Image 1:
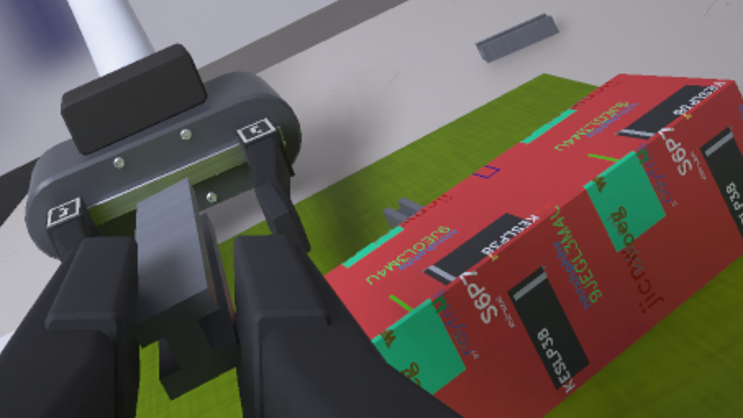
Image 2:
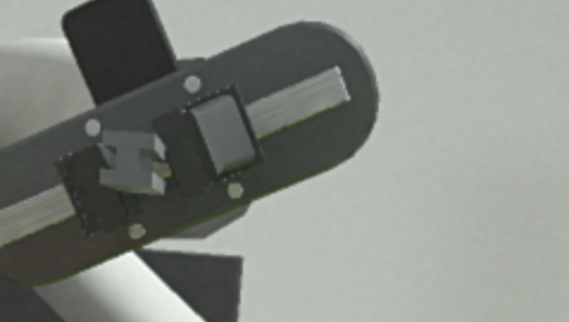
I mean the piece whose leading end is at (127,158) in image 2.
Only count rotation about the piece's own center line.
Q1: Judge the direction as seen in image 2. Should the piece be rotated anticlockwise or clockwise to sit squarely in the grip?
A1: anticlockwise
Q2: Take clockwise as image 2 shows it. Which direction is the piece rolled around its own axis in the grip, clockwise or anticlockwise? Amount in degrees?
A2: clockwise, 26°
